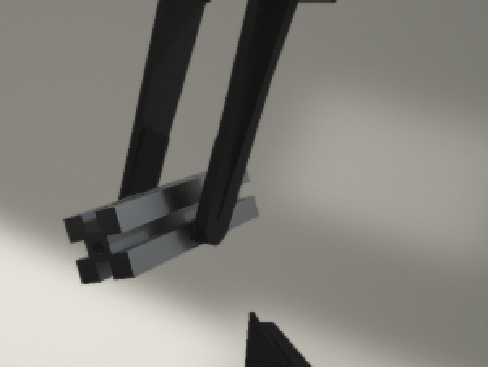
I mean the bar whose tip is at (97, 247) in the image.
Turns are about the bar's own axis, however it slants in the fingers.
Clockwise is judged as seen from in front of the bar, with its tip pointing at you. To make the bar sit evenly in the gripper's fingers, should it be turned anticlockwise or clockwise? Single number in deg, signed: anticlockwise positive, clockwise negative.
-22

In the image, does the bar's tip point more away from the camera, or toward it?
Toward
